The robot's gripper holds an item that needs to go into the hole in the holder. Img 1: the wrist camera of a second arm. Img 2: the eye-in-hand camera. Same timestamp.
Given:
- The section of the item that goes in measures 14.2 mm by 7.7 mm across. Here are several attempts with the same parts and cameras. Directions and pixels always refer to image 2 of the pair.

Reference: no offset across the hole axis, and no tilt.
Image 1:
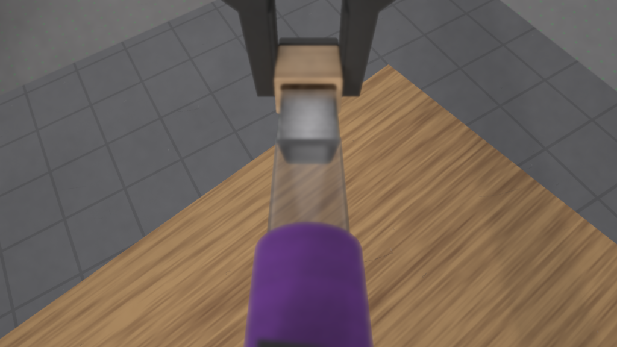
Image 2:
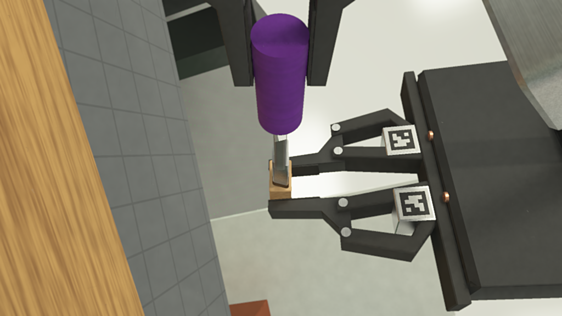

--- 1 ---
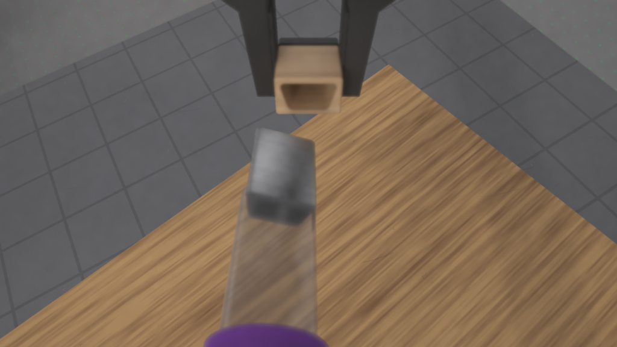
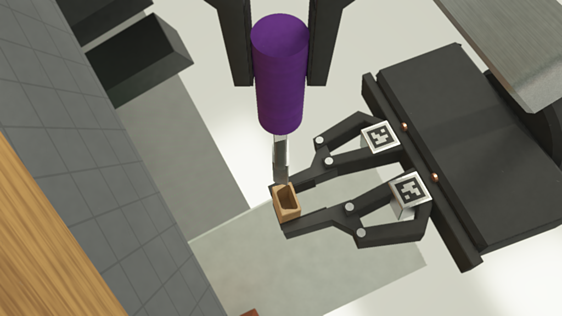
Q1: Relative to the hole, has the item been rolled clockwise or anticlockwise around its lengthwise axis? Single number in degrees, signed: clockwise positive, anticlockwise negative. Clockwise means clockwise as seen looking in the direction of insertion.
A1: 18
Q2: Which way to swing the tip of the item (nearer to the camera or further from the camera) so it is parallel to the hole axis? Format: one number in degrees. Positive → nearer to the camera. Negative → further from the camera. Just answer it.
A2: 0
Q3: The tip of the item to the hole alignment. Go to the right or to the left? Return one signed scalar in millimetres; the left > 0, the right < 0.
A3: -3.3
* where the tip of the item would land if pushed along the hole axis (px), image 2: (280, 189)
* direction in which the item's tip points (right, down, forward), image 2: [0.00, 0.50, 0.86]
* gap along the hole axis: 18.5 mm
